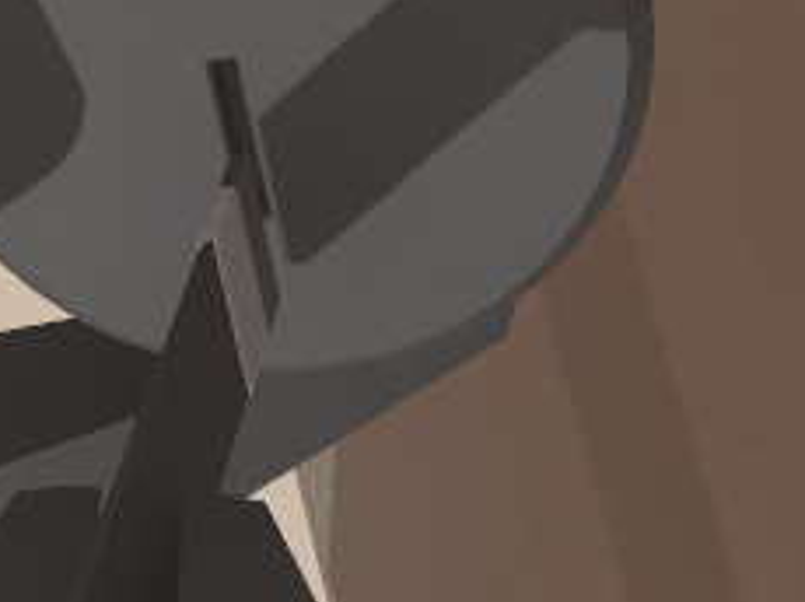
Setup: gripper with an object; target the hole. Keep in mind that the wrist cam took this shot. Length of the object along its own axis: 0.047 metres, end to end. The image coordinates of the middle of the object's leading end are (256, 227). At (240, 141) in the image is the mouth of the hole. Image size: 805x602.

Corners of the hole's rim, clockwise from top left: (209, 64), (235, 60), (271, 217), (246, 220)
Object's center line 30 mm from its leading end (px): (150, 546)
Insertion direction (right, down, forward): [0.05, -0.44, 0.90]
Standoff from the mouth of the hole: 2.2 mm
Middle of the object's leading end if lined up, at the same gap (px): (238, 159)
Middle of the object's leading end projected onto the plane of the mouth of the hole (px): (258, 210)

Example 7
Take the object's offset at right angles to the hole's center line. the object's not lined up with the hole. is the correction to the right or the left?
to the left

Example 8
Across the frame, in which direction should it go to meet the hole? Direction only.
left

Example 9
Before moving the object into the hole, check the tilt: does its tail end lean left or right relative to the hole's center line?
Left

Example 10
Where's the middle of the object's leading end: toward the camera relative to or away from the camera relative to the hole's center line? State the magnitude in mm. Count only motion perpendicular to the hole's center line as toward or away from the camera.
Away, 4.8 mm

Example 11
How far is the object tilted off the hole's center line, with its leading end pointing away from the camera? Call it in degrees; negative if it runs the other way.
-2
